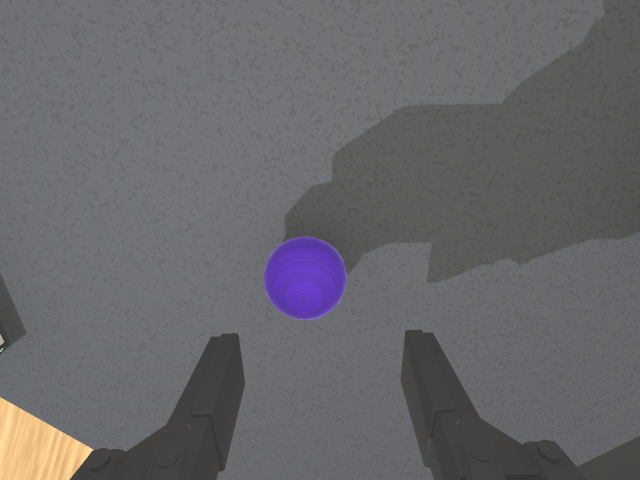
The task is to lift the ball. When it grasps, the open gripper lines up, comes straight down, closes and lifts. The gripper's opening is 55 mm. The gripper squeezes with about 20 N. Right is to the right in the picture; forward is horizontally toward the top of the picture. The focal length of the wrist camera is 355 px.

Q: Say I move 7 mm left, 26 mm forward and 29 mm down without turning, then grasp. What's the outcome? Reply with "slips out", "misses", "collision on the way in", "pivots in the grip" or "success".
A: success
